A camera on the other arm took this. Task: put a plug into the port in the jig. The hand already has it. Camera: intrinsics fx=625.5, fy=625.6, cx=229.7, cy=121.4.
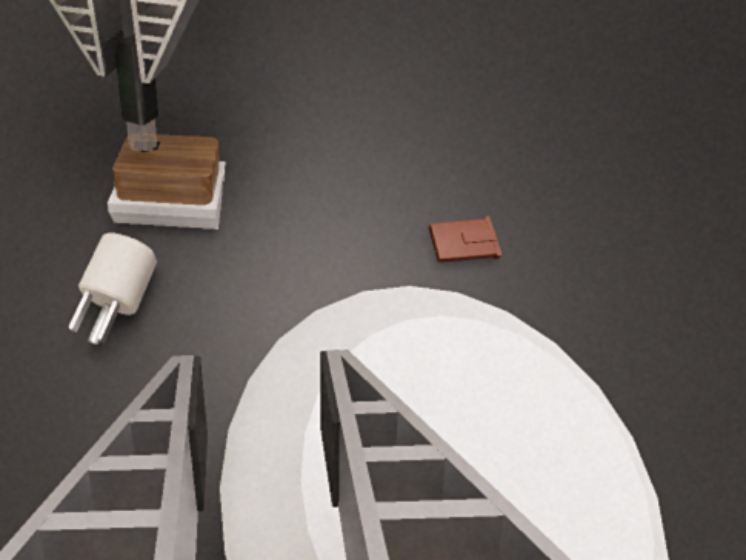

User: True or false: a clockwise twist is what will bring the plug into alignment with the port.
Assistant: False
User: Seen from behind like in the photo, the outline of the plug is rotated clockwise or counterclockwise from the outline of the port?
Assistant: clockwise
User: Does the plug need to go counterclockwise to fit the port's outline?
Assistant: Yes
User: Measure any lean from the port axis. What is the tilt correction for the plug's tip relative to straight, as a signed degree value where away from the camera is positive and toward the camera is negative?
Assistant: +2°
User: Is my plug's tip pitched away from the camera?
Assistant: No.
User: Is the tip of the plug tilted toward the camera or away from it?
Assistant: toward
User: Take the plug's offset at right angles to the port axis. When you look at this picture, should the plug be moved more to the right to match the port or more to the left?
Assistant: right
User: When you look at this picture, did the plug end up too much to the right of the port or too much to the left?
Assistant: left
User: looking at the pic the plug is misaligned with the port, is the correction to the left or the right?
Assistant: to the right
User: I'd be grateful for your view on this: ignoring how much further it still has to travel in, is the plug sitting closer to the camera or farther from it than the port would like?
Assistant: closer
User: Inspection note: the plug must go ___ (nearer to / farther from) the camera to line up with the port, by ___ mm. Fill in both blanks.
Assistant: Farther from, 4 mm
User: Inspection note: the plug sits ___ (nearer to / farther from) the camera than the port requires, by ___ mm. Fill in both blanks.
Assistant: Nearer to, 4 mm
